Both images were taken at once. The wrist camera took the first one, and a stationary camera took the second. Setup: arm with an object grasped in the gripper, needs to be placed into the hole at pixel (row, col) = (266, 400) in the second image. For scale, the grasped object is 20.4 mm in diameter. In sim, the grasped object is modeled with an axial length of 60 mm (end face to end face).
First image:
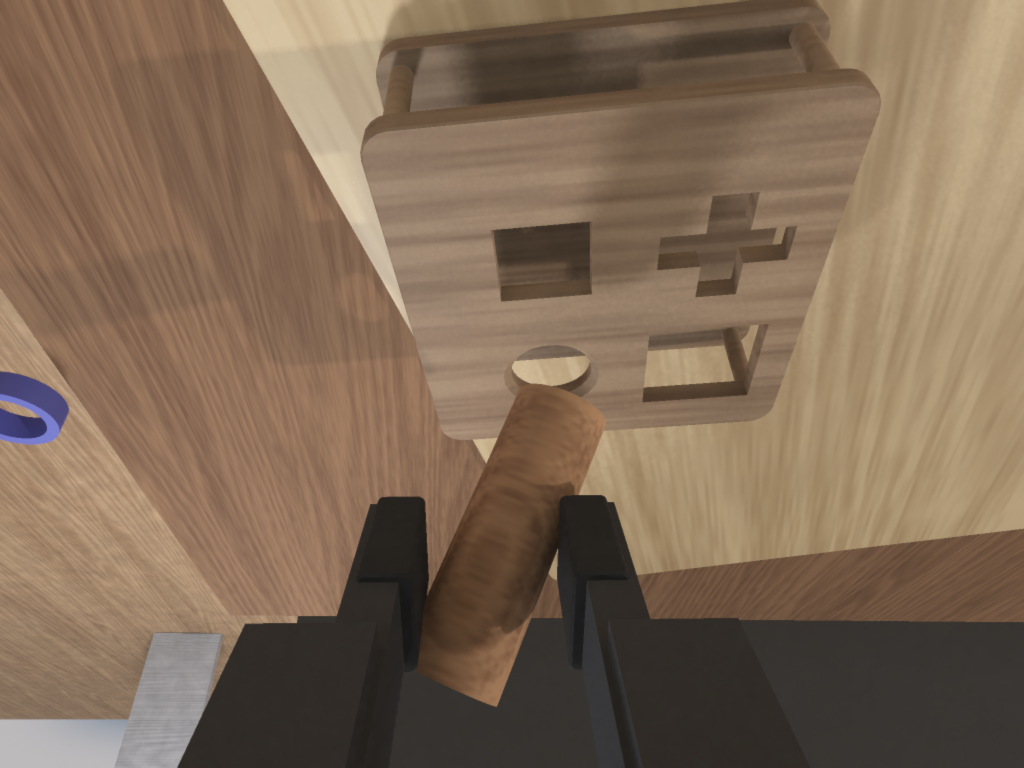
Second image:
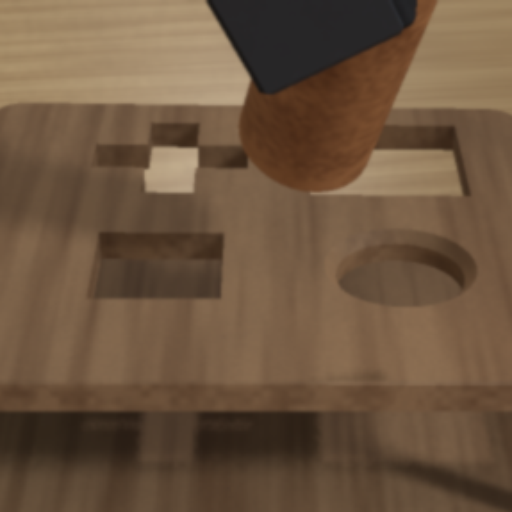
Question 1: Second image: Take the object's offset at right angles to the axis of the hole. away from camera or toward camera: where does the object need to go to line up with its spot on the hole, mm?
toward camera, 1 mm

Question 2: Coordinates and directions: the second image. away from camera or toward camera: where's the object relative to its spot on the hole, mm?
away from camera, 1 mm

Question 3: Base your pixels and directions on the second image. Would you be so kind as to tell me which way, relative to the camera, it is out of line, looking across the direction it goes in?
Away from the camera

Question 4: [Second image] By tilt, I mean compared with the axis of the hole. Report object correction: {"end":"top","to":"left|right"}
{"end":"top","to":"left"}

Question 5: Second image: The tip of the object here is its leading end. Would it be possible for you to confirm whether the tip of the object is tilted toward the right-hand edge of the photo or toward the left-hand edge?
It is tilted toward the left-hand edge.

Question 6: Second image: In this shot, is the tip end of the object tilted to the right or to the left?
It's tilted to the left.

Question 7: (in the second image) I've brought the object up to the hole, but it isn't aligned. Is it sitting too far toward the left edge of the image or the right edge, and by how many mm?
The left edge, 16 mm

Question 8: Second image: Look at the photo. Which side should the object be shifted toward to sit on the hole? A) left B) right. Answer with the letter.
B

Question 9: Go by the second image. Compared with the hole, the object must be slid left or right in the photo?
Right

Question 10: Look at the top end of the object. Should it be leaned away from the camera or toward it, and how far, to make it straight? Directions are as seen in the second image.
Away from the camera, 25 degrees

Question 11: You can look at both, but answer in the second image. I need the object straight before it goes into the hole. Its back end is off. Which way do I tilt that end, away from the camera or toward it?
Away from the camera.

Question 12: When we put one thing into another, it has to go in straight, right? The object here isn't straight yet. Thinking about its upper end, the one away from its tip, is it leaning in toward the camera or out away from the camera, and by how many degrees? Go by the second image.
In toward the camera, 25 degrees.
